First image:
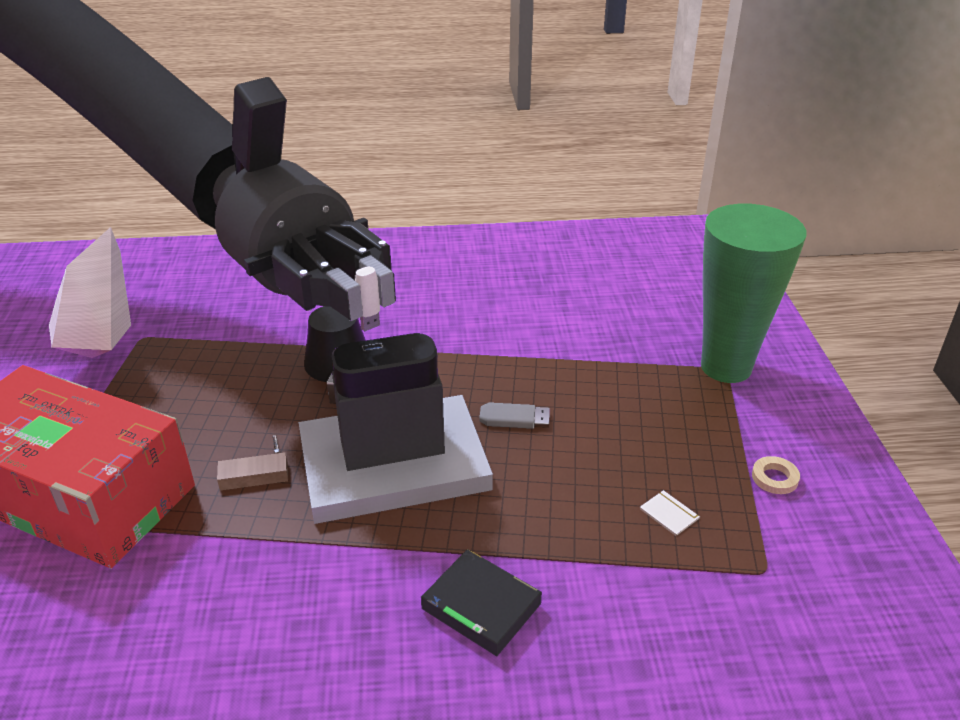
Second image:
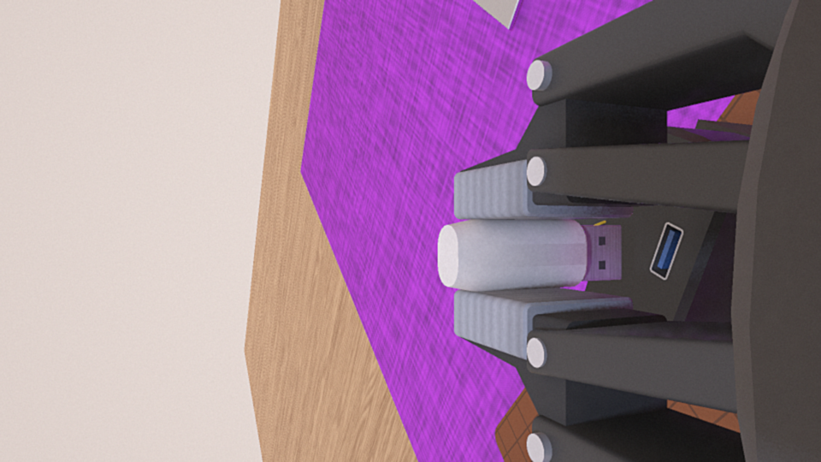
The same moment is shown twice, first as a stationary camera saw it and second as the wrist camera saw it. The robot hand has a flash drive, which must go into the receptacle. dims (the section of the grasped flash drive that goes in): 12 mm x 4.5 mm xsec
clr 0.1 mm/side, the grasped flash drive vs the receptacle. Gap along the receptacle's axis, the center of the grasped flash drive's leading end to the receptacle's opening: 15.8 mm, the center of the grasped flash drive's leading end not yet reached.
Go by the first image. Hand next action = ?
Turn the flash drive 24 degrees clockwise, as seen from its rear end. Then push it straight in.

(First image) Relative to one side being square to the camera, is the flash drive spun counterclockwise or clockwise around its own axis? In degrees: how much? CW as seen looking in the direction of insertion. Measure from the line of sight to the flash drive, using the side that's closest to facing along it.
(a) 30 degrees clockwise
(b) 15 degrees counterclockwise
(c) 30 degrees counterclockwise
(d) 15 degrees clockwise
c
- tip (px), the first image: (370, 327)
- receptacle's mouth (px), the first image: (372, 346)
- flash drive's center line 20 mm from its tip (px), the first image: (368, 301)
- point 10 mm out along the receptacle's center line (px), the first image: (371, 334)
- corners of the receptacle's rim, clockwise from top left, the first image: (362, 346), (381, 343), (382, 347), (363, 350)
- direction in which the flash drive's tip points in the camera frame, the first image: [0.00, 0.79, 0.61]
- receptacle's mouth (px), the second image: (666, 251)
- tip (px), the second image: (614, 252)
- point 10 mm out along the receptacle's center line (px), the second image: (634, 251)
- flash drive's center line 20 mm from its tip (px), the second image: (541, 253)
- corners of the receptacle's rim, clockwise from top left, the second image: (667, 223), (682, 231), (665, 278), (651, 269)
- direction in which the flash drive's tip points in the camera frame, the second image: [0.91, 0.00, 0.40]
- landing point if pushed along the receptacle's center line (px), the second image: (666, 251)
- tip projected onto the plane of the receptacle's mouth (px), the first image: (372, 346)
